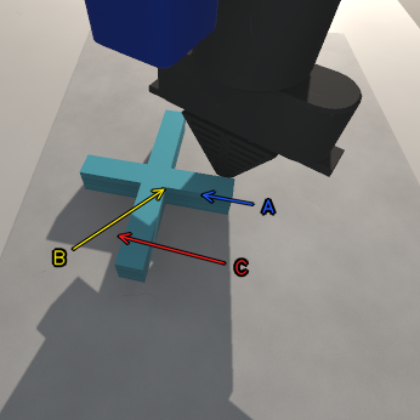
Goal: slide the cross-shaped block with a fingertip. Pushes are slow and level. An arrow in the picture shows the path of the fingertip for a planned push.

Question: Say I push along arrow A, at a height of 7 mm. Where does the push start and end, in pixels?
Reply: From (252, 204) to (203, 195)

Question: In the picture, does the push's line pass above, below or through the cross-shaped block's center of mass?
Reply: Through it

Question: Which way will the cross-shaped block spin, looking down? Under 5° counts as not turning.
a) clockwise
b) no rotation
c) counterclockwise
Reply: b
